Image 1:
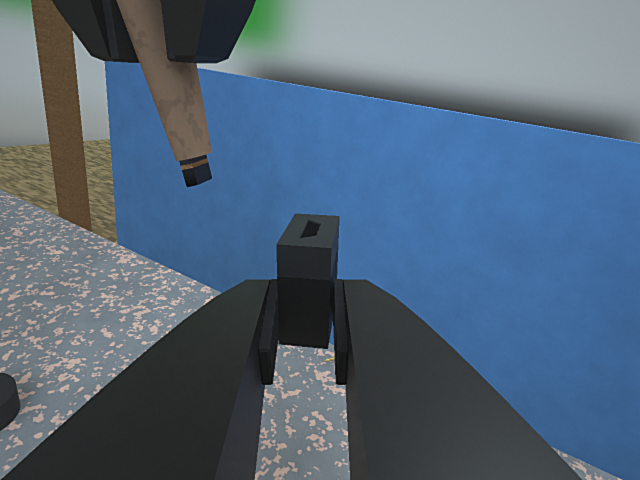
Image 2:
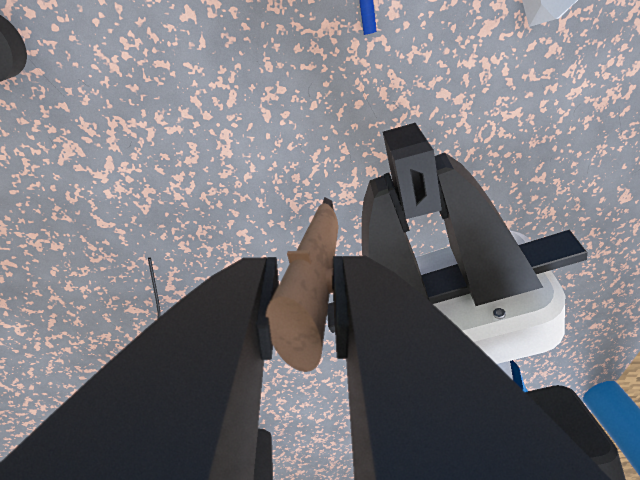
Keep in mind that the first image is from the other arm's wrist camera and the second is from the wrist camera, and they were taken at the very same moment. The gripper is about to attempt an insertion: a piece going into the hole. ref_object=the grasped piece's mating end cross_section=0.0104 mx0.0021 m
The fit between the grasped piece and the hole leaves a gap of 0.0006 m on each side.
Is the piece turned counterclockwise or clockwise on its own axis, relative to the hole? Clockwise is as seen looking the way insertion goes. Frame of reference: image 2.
clockwise
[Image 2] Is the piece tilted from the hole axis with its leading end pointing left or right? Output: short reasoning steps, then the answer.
Leading end at [330, 210]
30 mm back along its center line: [312, 275]
If it were straight, that would be at [335, 273]
The difference has a component of 22.7 px left
At about 4.06 px/mm, that's 22.7 / 4.06 = 5.6 mm
Its tail end leans asin(5.6 / 30) = 11° that way, so its leading end points right
Answer: right
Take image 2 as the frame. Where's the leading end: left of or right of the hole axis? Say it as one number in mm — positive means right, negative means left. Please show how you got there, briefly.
Leading end at [330, 210], hole at [419, 186]
Gap along the axis ≈ 8.8 mm
Pushed straight in, it lands at [329, 197]
Its miss has a component of 89.0 px left
Scale that way ≈ 3.16 px/mm
Offset = 89.0 / 3.16 = 28.2 mm
Answer: -28.2
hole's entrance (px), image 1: [311, 228]
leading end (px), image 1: [201, 182]
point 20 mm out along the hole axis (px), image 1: [312, 143]
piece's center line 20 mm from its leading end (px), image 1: [179, 98]
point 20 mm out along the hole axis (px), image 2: [435, 219]
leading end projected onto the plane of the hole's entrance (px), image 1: [204, 216]
